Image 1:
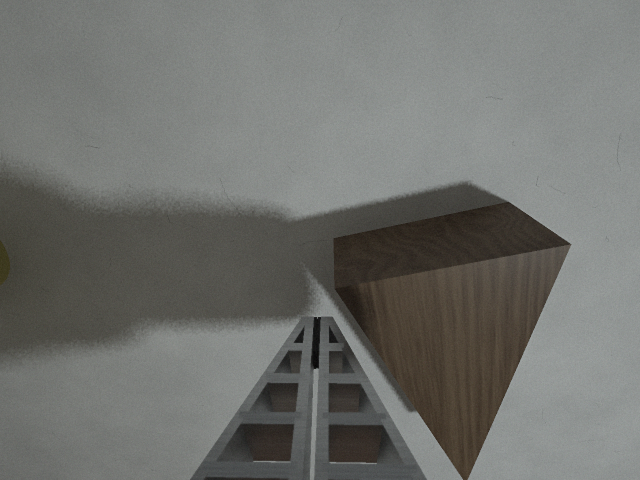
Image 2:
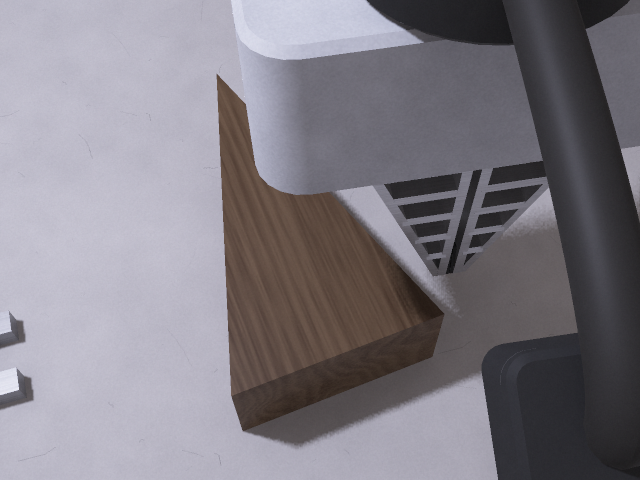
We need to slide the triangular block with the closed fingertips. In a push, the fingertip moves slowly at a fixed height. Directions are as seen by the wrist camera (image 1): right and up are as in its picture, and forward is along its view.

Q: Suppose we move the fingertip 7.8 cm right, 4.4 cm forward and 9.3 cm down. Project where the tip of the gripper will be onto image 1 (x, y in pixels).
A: (464, 477)

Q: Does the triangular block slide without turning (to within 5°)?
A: Yes

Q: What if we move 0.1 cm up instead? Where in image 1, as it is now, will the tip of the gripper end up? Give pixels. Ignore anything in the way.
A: (317, 324)

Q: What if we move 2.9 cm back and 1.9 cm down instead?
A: (317, 409)

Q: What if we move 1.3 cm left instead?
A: (284, 325)
